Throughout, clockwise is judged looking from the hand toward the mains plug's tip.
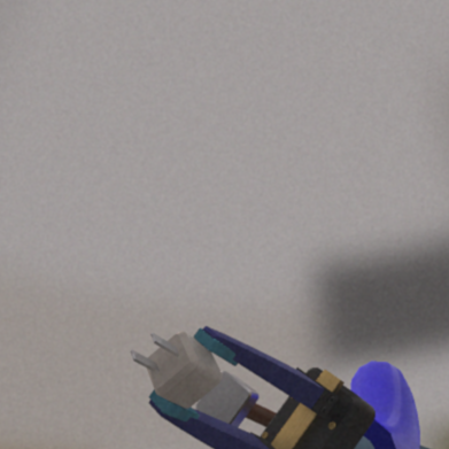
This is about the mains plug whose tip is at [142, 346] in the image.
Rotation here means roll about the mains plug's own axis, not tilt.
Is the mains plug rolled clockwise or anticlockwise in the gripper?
Anticlockwise
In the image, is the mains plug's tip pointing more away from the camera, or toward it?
Toward
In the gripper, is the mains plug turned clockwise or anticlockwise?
Anticlockwise
